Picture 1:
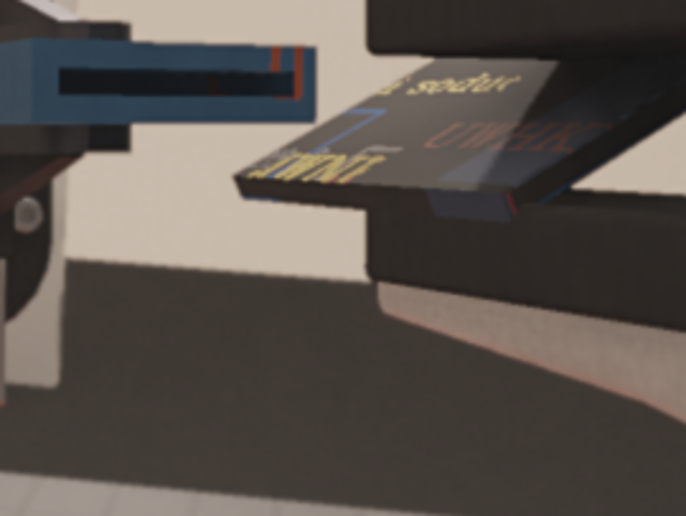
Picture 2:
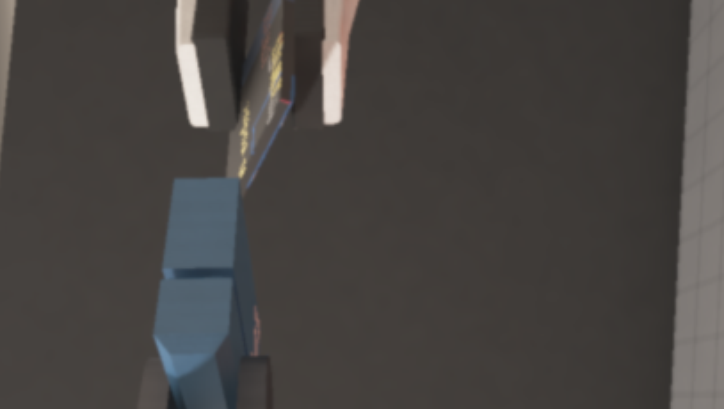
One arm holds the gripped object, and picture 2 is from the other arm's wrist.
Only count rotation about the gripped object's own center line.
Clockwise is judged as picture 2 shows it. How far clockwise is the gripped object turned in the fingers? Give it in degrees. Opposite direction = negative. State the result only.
+26.1

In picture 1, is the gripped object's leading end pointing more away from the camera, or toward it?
away

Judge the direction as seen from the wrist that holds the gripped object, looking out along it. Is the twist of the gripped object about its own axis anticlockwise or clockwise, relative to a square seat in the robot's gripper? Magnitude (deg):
26.1 degrees anticlockwise
